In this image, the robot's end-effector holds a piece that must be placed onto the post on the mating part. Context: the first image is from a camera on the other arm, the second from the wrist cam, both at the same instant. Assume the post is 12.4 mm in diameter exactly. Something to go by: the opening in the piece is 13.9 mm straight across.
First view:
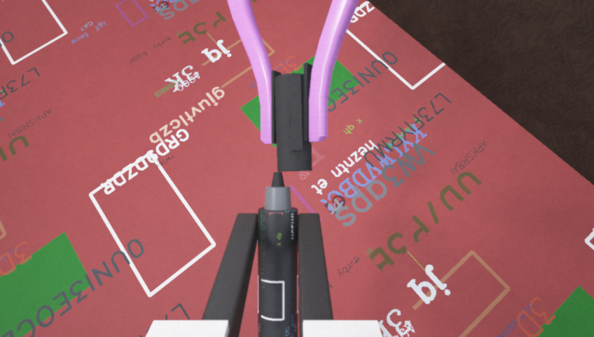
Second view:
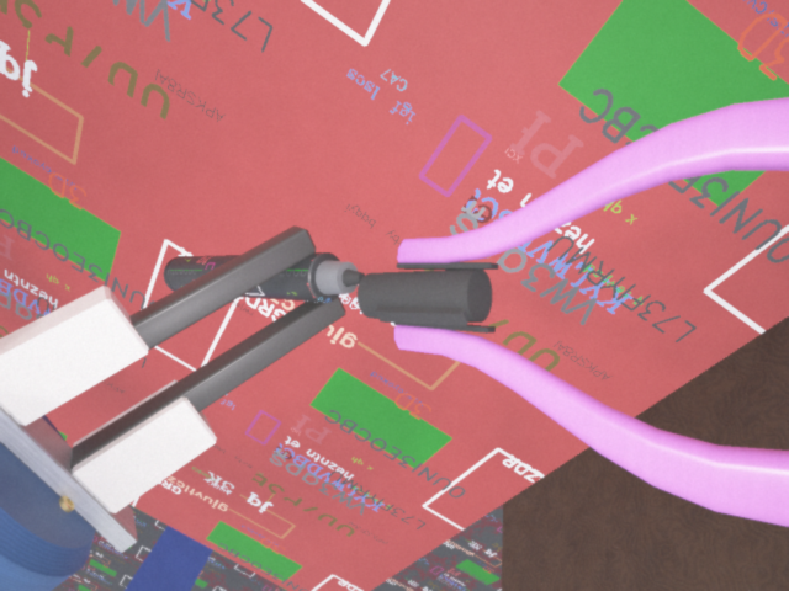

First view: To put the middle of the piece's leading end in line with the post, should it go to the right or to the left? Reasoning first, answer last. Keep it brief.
Leading end at x=294, y=171, post at x=277, y=172
Gap along the axis ≈ 0.4 mm
Pushed straight on, it lands at x=294, y=172
Its miss has a component of 16.9 px to the right
Scale that way ≈ 2.22 px/mm
Offset = 16.9 / 2.22 = 7.6 mm
Answer: left

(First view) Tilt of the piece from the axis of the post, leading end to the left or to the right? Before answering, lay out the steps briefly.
Leading end at x=294, y=171
30 mm back along its center line: x=292, y=104
If it were straight, that would be at x=294, y=104
The difference has a component of 1.9 px to the left
At about 2.22 px/mm, that's 1.9 / 2.22 = 0.9 mm
Its rear end leans asin(0.9 / 30) = 2° that way, so its leading end points to the right
Answer: right
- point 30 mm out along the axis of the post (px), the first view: x=277, y=104
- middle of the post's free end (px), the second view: x=362, y=278
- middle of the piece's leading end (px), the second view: x=371, y=295
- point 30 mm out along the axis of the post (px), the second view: x=436, y=279
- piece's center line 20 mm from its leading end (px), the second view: x=419, y=295
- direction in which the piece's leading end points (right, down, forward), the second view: [-0.79, 0.00, 0.61]
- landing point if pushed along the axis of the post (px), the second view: x=370, y=295

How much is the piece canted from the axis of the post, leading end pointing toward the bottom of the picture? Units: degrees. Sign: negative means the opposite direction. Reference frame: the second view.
2

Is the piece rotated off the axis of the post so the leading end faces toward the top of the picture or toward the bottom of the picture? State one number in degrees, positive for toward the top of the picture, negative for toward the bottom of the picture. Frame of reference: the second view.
-2
